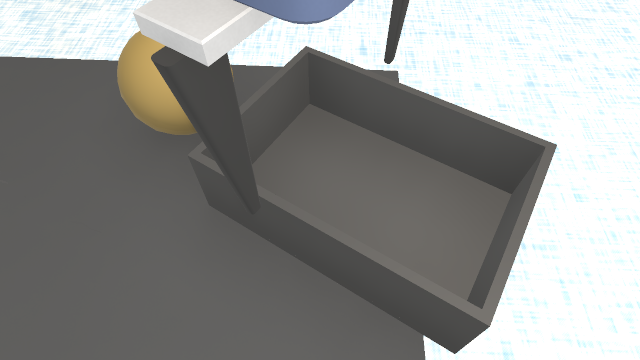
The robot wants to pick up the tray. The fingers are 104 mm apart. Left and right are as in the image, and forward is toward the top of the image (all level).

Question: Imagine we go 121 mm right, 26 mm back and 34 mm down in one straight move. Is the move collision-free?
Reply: No
